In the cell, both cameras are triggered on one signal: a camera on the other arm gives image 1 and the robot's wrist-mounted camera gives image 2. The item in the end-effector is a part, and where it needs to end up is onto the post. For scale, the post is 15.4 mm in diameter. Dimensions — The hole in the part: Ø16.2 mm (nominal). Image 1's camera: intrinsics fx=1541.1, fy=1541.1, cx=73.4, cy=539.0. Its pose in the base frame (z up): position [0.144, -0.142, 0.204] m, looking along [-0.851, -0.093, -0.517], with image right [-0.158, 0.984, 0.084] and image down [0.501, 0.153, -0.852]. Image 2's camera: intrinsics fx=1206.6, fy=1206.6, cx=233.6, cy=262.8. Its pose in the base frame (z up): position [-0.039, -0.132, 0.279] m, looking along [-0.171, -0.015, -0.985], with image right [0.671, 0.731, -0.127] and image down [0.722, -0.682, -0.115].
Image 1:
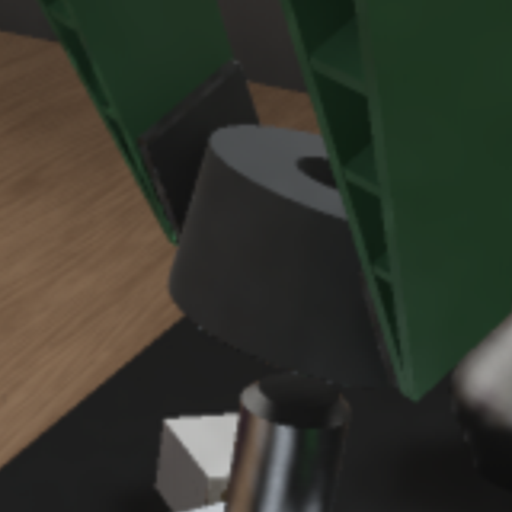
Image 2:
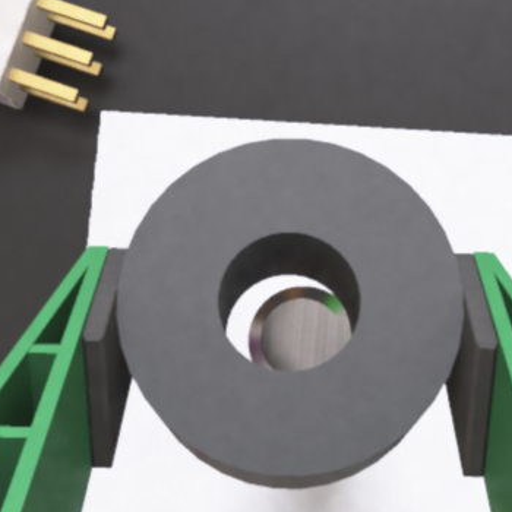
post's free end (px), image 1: [298, 391]
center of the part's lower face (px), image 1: [304, 322]
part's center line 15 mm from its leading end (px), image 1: [341, 219]
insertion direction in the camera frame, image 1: [-0.08, 0.85, 0.52]
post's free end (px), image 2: [301, 339]
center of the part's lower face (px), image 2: [288, 335]
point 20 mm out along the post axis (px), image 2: [289, 331]
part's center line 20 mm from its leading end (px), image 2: [289, 301]
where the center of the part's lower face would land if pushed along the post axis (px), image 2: [294, 339]
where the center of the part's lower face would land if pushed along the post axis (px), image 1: [293, 388]

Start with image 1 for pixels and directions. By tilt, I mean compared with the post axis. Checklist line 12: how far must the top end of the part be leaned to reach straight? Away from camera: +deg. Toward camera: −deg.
-3°

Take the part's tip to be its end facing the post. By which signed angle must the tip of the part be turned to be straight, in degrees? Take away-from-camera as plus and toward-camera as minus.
+3°

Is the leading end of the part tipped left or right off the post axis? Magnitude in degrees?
left, 9°

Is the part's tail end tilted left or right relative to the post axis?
right

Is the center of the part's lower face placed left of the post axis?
yes

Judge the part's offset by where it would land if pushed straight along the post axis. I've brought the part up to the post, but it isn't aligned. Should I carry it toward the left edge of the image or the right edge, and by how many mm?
The right edge, 0.8 mm

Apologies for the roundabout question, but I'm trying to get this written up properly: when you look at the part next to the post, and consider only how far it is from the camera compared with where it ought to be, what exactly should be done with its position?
Move it closer to the camera

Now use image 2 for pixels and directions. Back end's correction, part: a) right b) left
b

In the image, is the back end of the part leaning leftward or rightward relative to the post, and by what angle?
Rightward, 5°
